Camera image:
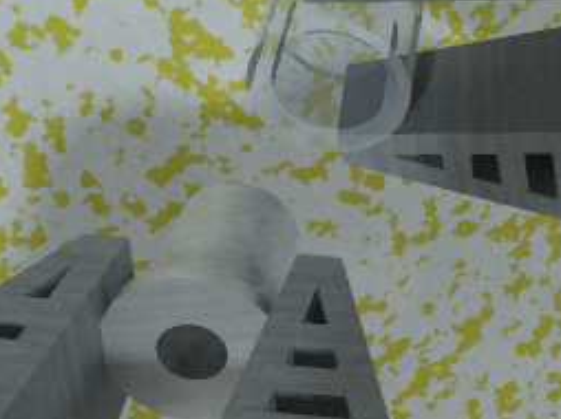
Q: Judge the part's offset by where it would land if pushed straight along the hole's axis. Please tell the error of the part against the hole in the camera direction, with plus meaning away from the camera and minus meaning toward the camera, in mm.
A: +11 mm
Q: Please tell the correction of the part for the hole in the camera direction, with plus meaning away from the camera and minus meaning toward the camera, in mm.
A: -11 mm
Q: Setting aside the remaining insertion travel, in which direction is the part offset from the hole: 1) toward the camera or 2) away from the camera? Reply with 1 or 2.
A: 2
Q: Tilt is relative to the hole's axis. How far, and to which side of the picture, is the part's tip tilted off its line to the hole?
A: 3° to the right
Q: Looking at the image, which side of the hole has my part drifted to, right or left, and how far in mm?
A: Left, 6 mm
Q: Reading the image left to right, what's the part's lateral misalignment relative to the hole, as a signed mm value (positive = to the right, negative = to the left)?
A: -6 mm
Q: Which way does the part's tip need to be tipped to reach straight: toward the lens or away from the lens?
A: Toward the lens, by 7°.
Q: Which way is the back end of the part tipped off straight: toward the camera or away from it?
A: The back end is tipped toward the camera.
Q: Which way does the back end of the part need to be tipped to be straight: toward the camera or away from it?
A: The back end needs to be tipped away from the camera.
